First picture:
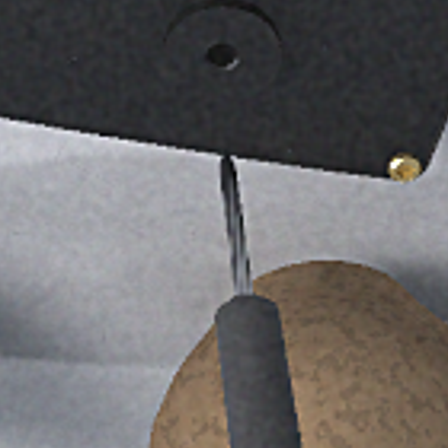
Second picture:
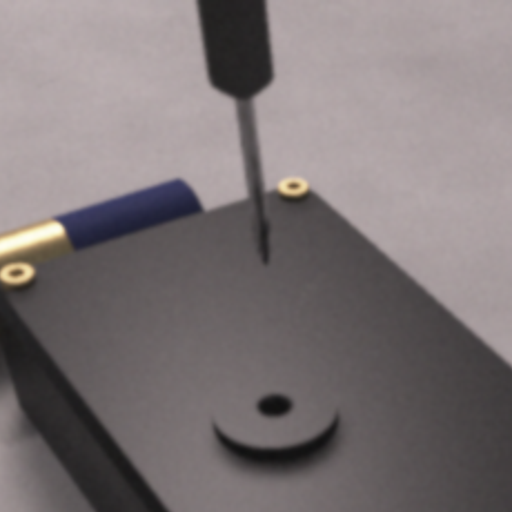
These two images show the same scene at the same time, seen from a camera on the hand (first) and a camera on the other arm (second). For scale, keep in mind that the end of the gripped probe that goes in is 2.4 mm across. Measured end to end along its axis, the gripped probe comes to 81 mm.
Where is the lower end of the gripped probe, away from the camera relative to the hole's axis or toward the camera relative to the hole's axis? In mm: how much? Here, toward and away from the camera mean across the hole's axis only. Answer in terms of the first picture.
toward, 0.9 mm
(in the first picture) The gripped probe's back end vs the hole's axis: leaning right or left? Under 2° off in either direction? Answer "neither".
right
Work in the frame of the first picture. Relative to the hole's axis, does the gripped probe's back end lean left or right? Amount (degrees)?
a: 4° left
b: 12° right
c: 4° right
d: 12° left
c
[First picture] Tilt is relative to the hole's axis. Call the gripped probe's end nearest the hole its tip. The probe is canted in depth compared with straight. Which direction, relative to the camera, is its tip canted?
Toward the camera
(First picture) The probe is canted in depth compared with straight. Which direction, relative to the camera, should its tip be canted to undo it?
Away from the camera
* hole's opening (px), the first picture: [222, 57]
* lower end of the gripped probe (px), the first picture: [224, 149]
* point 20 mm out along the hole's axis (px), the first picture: [224, 132]
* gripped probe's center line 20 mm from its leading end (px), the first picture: [238, 255]
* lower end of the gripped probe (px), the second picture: [266, 265]
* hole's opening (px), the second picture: [274, 405]
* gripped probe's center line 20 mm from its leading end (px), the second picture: [250, 145]
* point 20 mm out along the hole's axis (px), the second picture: [264, 298]
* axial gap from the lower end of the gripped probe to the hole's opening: 25.3 mm
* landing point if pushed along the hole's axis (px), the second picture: [279, 402]
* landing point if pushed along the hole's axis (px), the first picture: [222, 52]
